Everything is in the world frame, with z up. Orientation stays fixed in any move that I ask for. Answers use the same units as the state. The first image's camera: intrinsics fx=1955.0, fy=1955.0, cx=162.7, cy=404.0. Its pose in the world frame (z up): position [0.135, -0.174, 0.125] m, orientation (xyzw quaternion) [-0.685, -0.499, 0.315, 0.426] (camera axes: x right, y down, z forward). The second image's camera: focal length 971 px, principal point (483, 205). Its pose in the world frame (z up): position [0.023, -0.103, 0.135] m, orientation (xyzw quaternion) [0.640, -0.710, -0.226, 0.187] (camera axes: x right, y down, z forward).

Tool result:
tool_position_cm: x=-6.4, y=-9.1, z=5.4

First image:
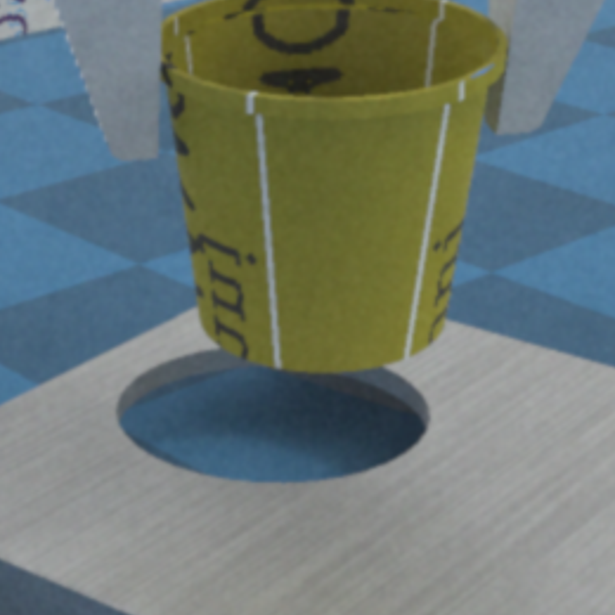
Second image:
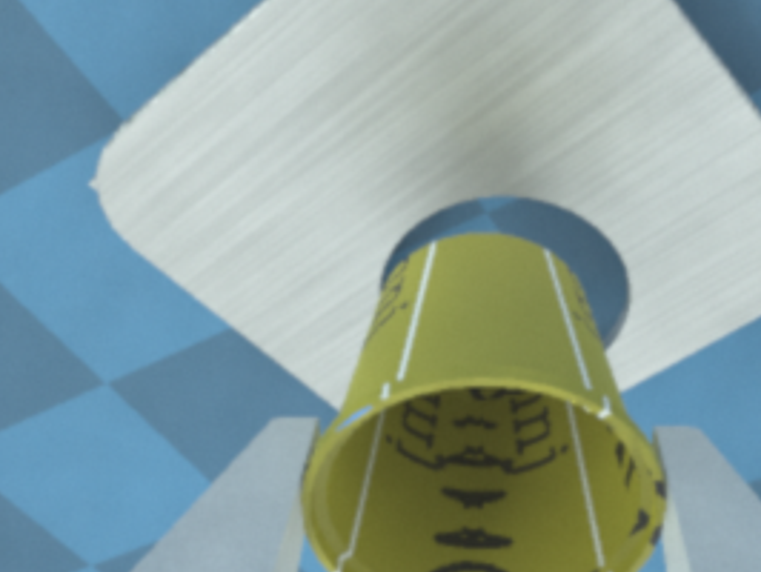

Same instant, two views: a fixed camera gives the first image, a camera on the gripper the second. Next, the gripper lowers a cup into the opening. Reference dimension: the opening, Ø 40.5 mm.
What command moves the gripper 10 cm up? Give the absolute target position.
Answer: x=-6.4, y=-9.1, z=15.4

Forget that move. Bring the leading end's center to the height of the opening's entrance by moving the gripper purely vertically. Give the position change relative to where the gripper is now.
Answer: x=0.0, y=0.0, z=-1.7
